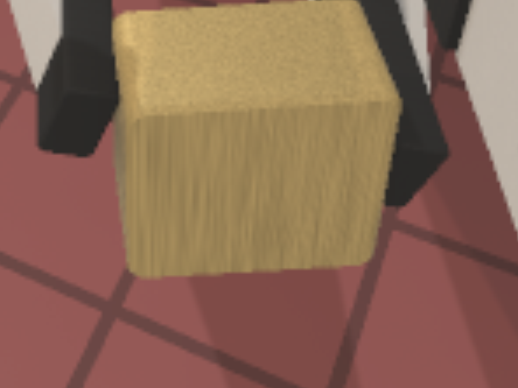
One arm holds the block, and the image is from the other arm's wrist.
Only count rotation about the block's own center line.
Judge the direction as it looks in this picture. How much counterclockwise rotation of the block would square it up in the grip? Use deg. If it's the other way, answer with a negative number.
-18
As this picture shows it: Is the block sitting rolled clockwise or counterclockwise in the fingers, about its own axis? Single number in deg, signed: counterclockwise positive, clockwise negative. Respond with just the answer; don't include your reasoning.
18
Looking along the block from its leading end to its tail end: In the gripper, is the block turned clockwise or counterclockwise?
counterclockwise
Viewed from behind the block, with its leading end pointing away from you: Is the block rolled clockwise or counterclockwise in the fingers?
clockwise
